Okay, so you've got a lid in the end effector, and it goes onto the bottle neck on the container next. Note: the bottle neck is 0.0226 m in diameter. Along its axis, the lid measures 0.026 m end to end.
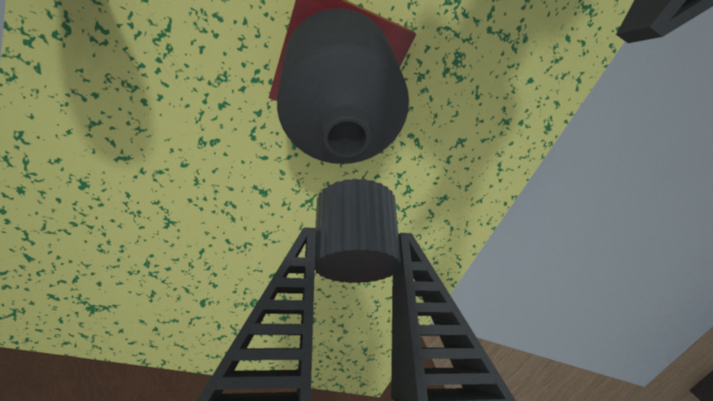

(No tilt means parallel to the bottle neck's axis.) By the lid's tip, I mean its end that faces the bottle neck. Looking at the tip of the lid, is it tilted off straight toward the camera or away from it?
Toward

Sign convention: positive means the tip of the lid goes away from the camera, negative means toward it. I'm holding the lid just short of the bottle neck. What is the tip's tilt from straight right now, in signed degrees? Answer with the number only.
-14

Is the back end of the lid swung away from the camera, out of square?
Yes

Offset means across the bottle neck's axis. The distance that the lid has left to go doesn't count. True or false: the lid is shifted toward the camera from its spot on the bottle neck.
True

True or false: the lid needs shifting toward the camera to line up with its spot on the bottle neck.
False

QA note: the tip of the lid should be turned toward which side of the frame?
Left

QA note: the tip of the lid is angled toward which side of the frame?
Right

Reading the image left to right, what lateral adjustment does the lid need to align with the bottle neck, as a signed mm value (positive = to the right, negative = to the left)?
-1 mm
